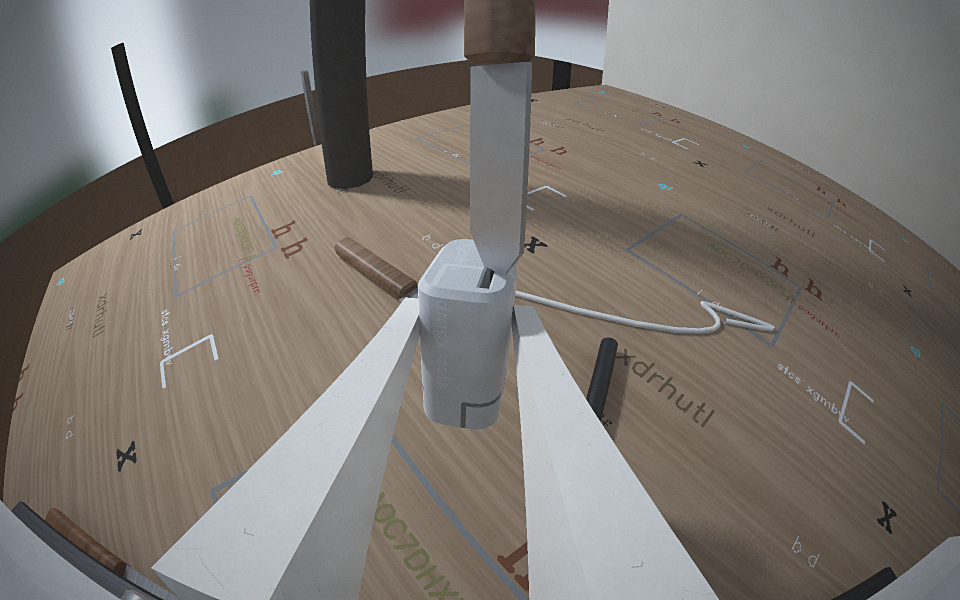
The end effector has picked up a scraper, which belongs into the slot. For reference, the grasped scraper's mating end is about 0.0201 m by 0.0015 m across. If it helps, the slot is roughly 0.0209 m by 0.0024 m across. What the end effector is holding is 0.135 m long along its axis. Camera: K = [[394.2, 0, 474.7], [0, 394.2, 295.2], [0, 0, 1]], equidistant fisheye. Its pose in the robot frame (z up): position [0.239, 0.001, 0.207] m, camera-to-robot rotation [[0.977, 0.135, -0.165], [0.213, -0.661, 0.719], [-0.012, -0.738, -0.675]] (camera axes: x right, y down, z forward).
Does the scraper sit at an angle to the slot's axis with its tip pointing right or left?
Right
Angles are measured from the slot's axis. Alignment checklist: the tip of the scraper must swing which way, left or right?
left
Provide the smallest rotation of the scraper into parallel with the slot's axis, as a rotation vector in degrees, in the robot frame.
[0, 2, 0]
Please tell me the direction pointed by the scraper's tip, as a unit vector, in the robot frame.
[0.03, -0.24, -0.97]
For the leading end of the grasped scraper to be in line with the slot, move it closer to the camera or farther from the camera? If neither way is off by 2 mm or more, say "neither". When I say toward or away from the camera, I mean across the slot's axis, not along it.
Farther
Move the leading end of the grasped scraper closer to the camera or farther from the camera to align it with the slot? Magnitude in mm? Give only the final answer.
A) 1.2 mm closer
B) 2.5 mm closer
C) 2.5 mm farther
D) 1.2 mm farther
C
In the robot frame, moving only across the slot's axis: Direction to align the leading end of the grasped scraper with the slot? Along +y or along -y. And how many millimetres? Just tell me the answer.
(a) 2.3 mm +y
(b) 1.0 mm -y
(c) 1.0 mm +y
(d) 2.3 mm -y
a
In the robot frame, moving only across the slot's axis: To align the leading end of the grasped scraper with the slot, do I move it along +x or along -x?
-x
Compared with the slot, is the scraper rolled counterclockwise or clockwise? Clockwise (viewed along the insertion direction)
Counterclockwise
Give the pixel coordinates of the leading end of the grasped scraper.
[494, 270]
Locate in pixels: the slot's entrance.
[490, 269]
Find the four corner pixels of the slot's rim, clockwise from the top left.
[491, 254], [499, 255], [488, 287], [479, 286]
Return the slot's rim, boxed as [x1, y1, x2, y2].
[479, 254, 499, 287]
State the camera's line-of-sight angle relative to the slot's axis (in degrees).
65.0°
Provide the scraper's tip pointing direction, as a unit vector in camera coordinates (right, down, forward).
[-0.01, 0.88, 0.47]
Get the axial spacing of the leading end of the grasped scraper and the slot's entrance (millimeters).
1.0 mm
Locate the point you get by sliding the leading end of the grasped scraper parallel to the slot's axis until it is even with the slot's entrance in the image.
[493, 273]
